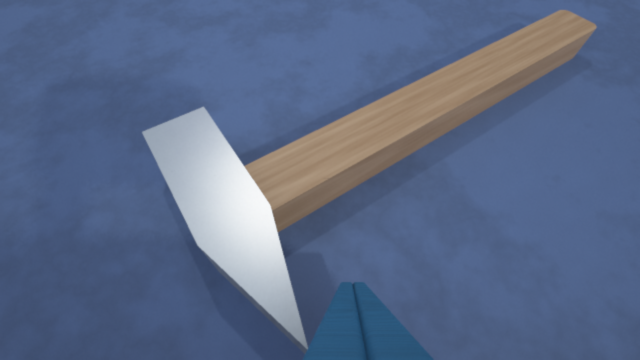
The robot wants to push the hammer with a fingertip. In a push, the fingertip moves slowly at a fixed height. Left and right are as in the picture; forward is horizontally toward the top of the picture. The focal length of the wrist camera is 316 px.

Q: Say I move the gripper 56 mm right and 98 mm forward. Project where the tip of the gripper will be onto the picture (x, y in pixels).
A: [463, 73]

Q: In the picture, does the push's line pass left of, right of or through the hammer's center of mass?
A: Right of it

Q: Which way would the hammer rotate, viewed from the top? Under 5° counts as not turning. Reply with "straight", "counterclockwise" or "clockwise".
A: counterclockwise
